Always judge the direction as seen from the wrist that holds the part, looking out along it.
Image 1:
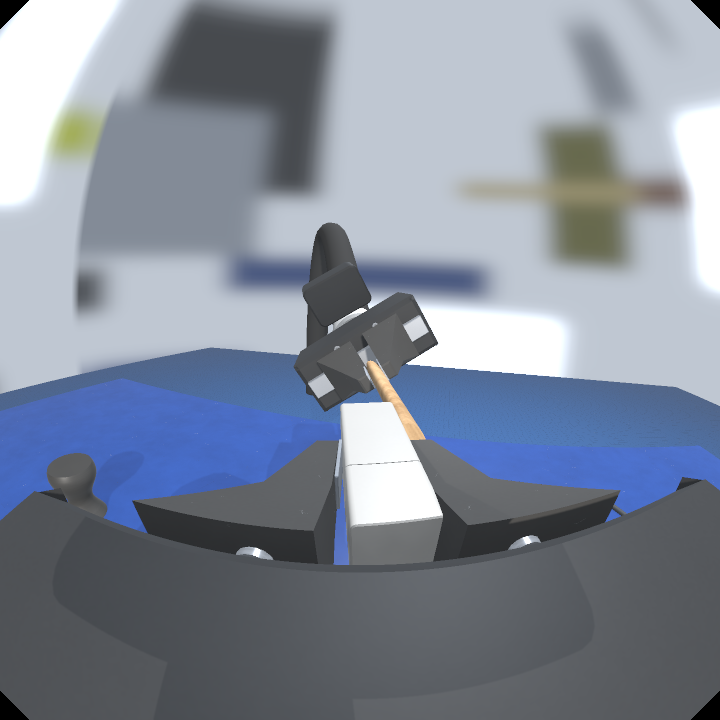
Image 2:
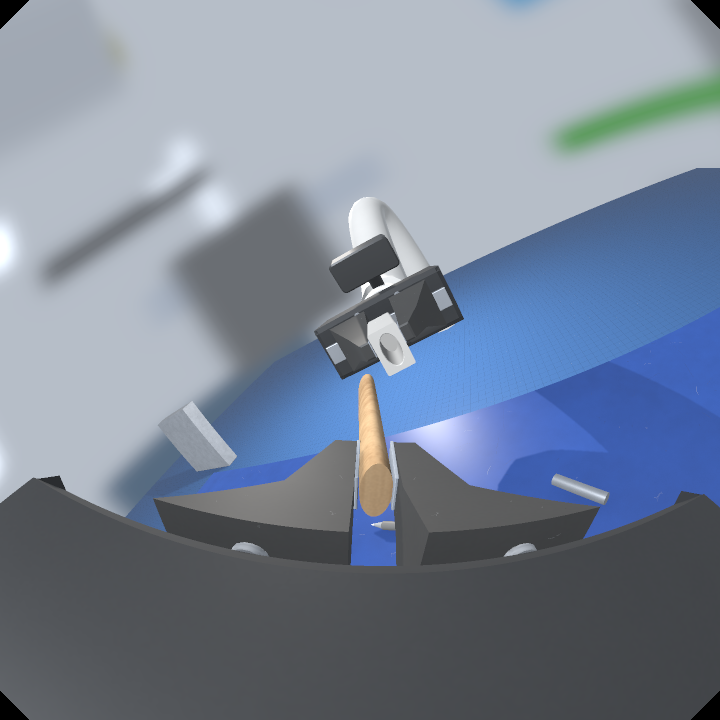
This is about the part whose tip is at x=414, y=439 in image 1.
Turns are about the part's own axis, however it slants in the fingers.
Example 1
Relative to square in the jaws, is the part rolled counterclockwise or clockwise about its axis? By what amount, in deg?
clockwise, 1 degree
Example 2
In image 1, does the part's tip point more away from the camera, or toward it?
toward
